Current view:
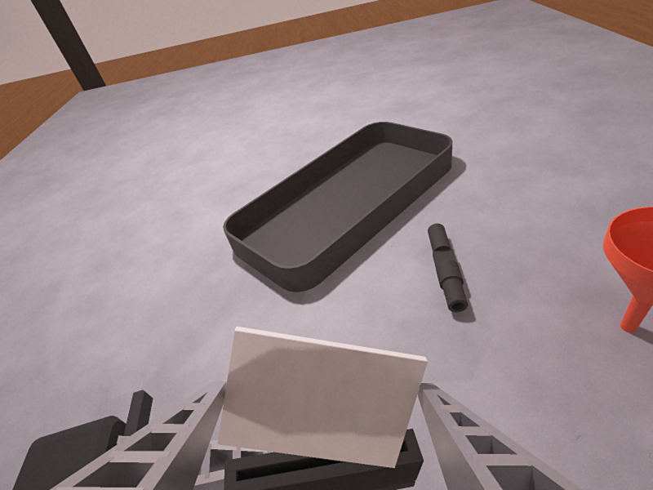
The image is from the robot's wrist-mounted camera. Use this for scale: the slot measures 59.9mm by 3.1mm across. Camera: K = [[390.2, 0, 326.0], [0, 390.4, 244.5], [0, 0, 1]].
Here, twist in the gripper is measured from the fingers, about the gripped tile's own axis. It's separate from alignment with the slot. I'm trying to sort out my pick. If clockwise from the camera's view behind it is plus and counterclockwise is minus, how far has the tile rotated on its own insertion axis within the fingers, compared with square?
-2°

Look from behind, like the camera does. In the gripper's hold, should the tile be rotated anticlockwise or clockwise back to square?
It should be rotated clockwise by 2 degrees.

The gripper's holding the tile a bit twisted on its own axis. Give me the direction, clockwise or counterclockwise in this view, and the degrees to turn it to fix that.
Clockwise, 2°

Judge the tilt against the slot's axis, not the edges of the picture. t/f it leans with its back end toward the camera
false

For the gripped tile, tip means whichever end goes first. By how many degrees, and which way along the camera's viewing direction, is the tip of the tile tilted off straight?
23° toward the camera

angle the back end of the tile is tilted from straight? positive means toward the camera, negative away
-23°

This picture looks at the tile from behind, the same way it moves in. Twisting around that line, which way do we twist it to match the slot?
Counterclockwise.

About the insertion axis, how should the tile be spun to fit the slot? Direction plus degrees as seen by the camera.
CCW 10°

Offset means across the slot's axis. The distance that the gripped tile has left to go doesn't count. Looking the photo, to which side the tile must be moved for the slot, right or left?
Right

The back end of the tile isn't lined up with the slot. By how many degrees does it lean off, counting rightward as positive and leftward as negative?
+12°

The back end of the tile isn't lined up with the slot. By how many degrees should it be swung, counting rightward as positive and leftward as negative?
-12°

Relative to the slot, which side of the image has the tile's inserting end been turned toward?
Left
